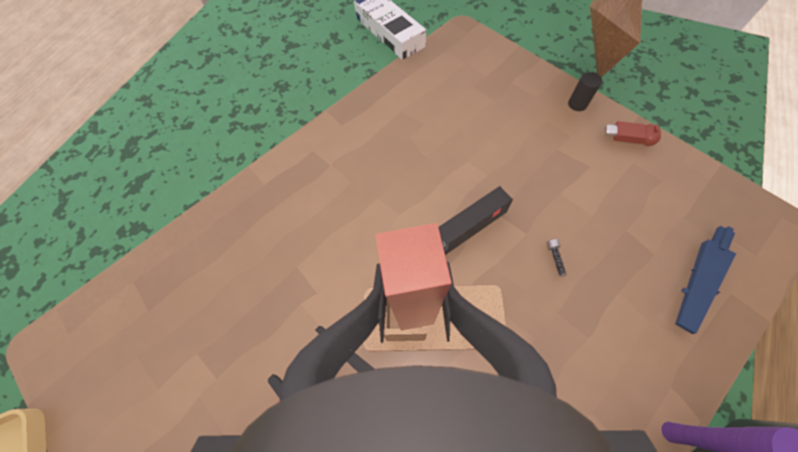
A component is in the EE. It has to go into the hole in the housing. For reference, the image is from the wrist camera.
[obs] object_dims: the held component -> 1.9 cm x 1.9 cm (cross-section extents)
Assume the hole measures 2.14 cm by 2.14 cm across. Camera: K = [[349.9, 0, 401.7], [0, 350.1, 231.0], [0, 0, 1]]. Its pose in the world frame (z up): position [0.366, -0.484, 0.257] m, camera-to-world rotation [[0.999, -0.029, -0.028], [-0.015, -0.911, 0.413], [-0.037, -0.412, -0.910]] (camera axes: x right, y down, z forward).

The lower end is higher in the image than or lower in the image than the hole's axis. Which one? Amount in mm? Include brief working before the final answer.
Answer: Lower end at [414, 310], hole at [403, 310]
Gap along the axis ≈ 16.4 mm
Pushed straight in, it lands at [414, 316]
Its miss has a component of 5.8 px toward the bottom of the picture
Scale that way ≈ 1.62 px/mm
Offset = 5.8 / 1.62 = 3.6 mm
Final answer: lower, 3.6 mm

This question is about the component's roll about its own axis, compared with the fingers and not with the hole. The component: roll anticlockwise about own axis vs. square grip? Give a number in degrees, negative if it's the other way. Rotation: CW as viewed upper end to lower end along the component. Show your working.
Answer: Across its lower end, its midline runs from [398, 313] to [430, 307]
Square in the fingers, that would run from [397, 311] to [430, 310]
So it's rolled about 9° anticlockwise
Final answer: 9

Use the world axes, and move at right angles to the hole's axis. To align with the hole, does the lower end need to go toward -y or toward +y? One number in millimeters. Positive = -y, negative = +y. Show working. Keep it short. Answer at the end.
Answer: Move to the right ≈ -6.6 mm, along [1.00, -0.01, 0.00]
Move toward the bottom of the picture ≈ -3.6 mm, along [-0.01, -1.00, 0.00]
y: -6.6 × -0.01 + -3.6 × -1.0 = 3.7 mm
Final answer: -3.7

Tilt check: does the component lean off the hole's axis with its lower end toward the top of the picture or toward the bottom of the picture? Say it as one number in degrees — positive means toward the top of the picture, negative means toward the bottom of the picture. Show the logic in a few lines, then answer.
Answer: Lower end at [414, 310]
50 mm back along its center line: [413, 294]
If it were straight, that would be at [413, 287]
The difference has a component of 6.4 px toward the bottom of the picture
At about 2.21 px/mm, that's 6.4 / 2.21 = 2.9 mm
Its upper end leans asin(2.9 / 50) = 3° that way, so its lower end points toward the top of the picture
Final answer: 3

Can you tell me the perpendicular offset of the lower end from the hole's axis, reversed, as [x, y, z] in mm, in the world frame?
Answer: [-6.5, 3.7, 0.0]

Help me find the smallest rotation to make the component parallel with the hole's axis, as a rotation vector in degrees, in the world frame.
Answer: [-3, 0, 0]

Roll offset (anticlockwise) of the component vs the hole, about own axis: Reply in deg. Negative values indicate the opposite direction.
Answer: 9

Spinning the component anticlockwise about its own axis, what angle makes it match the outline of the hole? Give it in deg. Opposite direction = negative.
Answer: -9

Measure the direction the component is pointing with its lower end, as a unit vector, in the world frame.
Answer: [0.00, 0.06, -1.00]
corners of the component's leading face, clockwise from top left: [395, 297], [427, 291], [433, 324], [401, 330]
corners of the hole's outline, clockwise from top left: [386, 294], [420, 293], [421, 327], [386, 328]
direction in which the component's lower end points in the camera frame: [0.04, 0.36, 0.93]
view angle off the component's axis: 8°
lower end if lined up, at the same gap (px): [402, 304]
